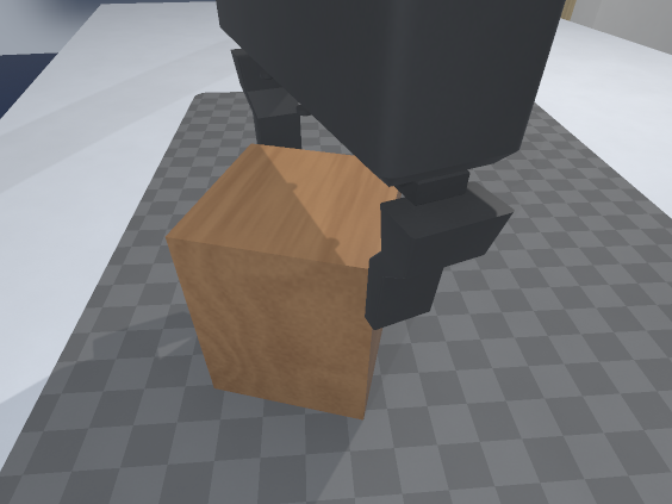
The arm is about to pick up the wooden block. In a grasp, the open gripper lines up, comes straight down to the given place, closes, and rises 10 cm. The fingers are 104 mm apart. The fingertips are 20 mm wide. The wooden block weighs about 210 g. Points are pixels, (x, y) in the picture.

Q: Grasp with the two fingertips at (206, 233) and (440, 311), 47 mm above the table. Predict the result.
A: It's held firmly, and lifts cleanly.
